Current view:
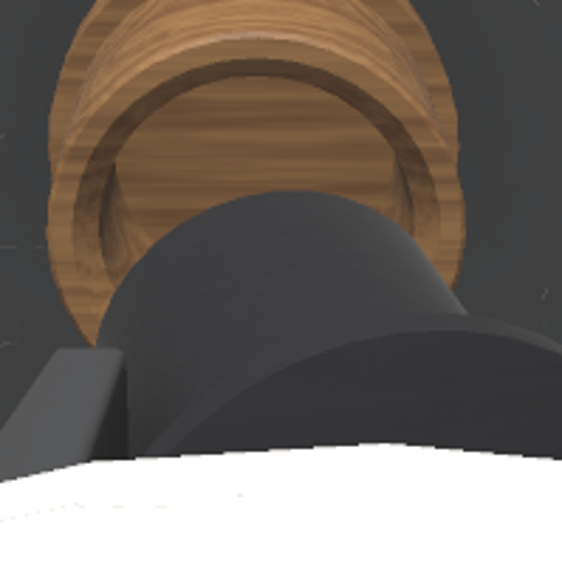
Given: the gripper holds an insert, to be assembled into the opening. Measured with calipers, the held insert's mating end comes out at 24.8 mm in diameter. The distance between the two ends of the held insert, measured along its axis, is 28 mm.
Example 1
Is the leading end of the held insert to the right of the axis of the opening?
Yes
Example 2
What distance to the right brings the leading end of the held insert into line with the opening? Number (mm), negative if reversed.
-0.9
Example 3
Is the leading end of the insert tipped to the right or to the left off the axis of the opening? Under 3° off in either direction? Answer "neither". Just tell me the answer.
Left
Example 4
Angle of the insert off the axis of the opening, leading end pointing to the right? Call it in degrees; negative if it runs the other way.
-12
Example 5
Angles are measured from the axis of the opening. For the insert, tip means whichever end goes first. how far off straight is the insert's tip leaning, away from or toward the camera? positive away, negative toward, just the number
-6°
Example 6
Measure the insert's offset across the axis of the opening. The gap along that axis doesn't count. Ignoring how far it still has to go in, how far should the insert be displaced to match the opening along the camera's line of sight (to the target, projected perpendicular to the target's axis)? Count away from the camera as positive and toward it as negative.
+0.6 mm
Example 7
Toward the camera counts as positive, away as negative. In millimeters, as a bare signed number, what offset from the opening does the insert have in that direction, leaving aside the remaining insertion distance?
0.6
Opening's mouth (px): [257, 237]
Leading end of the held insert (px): [274, 358]
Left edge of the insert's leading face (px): [93, 385]
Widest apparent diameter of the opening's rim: 319 px
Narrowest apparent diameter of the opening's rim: 298 px
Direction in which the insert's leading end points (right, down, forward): [-0.27, -0.44, 0.86]
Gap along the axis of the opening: 25.5 mm
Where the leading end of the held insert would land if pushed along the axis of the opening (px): [268, 229]
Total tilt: 13°
